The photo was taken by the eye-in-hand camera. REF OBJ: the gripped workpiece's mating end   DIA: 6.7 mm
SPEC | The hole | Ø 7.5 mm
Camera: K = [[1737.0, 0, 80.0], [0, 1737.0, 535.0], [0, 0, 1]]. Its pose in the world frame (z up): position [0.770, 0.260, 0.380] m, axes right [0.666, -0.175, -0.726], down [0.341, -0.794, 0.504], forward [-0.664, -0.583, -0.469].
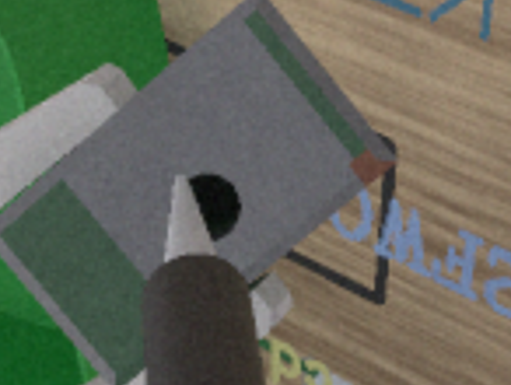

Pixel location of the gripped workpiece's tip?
(181, 180)

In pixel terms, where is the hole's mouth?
(206, 207)

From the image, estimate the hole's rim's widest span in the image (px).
69

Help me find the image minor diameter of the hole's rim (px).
68

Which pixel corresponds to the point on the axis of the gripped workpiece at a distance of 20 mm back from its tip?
(191, 263)

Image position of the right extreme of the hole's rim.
(240, 208)

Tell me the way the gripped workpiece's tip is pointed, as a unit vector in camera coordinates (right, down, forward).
[0.00, -0.57, 0.82]

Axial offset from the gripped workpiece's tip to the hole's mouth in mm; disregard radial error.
Unclear from nearly end-on: probably 0 to 18 mm. A look from the side would settle it.

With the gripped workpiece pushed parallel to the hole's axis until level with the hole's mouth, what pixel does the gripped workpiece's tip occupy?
(183, 177)

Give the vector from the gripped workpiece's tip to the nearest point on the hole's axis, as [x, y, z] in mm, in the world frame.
[2.4, -3.3, -0.5]

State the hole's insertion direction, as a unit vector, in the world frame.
[-0.65, -0.37, -0.66]

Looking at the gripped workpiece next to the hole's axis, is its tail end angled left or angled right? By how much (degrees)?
6° right

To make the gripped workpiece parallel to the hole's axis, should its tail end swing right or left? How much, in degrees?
6° left

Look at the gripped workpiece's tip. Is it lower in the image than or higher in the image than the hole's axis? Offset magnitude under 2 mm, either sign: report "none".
higher

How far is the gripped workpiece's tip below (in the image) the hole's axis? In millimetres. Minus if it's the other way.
-3.2

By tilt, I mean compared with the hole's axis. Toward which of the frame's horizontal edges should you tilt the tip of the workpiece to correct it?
Toward the bottom edge

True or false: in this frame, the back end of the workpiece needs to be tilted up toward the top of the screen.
True

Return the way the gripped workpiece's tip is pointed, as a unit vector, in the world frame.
[-0.74, -0.02, -0.67]

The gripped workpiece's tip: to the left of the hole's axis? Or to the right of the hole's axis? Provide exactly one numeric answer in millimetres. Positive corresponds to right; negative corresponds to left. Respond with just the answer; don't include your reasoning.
-2.6

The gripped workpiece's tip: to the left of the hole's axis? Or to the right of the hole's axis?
left
